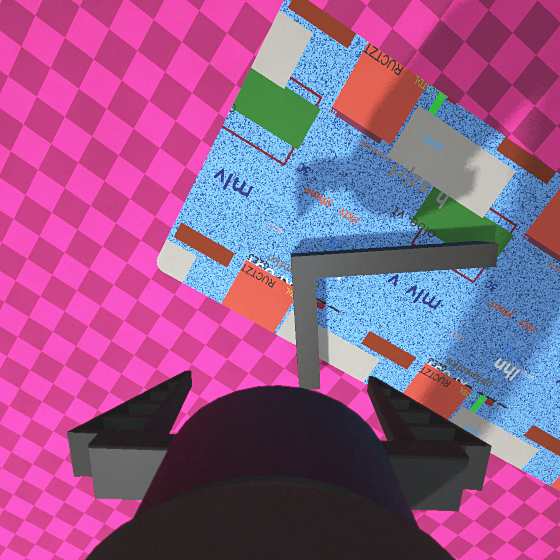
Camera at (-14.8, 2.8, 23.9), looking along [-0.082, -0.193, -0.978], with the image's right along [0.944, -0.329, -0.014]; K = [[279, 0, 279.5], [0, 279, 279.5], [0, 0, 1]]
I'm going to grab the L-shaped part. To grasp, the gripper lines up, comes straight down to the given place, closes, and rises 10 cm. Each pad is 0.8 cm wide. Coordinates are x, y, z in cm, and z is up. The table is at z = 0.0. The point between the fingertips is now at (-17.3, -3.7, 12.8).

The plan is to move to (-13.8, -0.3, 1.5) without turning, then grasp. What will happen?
A finger hits the L-shaped part on the way in.

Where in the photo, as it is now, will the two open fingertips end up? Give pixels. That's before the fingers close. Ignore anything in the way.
(260, 251) and (357, 254)
